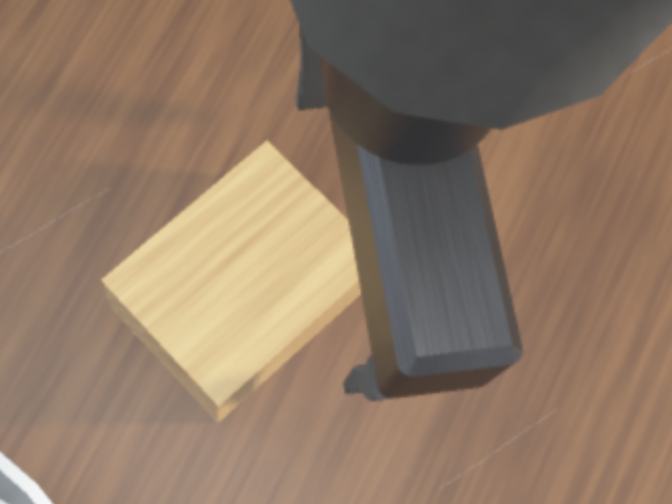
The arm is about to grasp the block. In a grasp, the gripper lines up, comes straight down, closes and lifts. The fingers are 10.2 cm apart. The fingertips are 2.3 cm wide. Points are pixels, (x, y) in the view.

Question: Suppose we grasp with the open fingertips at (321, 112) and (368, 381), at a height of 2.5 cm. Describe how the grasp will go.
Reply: It slips out as the fingers close.
